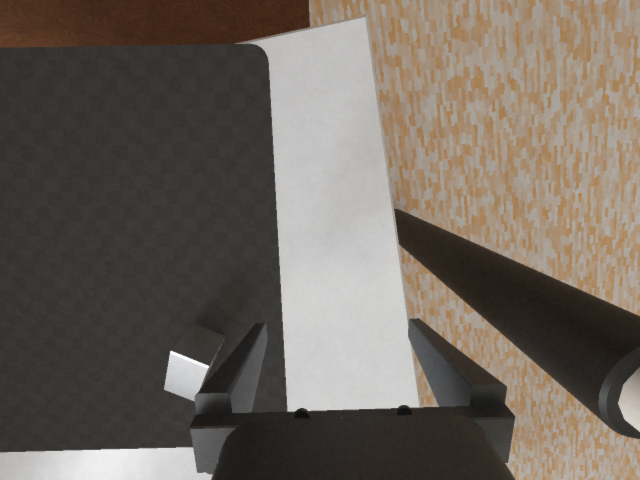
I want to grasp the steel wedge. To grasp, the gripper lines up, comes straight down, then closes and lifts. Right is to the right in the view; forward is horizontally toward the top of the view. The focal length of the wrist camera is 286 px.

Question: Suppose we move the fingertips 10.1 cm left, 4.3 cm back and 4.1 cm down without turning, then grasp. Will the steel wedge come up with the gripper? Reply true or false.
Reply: true

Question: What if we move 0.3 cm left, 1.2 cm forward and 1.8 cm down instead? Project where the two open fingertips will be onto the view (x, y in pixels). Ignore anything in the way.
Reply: (265, 300) and (395, 296)

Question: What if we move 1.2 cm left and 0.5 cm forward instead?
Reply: (246, 325) and (388, 320)

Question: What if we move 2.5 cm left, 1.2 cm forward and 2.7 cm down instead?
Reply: (235, 295) and (359, 291)

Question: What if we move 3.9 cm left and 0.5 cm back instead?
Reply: (201, 340) and (342, 336)

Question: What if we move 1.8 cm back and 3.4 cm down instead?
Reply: (275, 328) and (391, 324)

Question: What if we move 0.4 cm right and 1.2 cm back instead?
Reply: (274, 350) and (414, 345)

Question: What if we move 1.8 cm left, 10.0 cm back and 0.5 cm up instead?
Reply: (244, 472) and (372, 468)

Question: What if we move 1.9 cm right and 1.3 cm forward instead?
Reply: (298, 311) and (442, 307)
